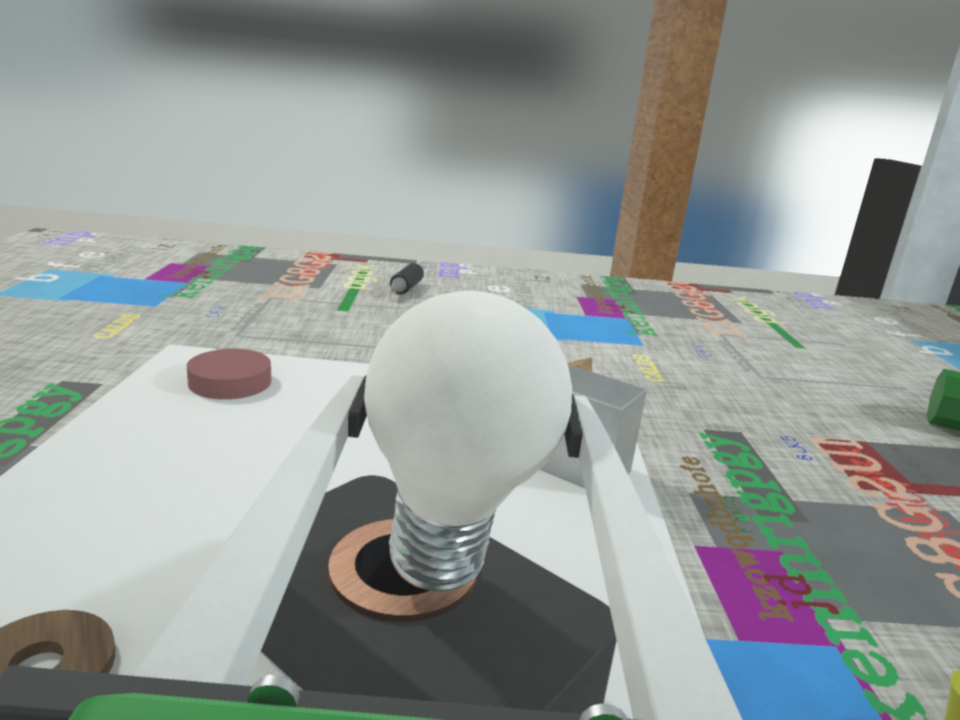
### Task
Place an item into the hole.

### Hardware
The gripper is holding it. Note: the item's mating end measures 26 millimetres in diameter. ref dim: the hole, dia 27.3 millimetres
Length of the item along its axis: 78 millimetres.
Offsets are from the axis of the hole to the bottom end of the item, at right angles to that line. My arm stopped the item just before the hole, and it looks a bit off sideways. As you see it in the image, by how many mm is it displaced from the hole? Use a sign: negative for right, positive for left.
-8.7 mm

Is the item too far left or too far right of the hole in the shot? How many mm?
Right, 8.7 mm

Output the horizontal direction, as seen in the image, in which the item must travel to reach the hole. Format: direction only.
left

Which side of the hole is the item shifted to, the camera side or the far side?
The camera side, 6.1 mm.

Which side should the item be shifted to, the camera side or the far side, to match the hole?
The far side, 6.1 mm.

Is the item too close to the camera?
Yes.

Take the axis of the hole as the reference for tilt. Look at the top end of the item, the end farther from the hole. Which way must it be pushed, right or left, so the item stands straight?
Left

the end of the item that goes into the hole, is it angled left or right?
left

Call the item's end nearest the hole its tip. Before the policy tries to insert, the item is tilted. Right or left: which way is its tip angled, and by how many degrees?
Left, 4 degrees

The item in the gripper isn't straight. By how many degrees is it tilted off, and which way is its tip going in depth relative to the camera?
13°, tip away from the camera

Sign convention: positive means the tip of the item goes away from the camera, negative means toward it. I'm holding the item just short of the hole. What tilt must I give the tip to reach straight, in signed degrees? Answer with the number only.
-13
